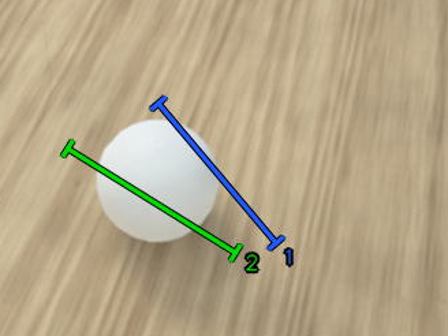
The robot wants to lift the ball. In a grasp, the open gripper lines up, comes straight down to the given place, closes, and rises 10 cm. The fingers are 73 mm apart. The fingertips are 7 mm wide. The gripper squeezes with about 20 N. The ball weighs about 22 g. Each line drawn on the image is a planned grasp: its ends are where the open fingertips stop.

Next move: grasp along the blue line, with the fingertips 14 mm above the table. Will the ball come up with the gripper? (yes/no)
no
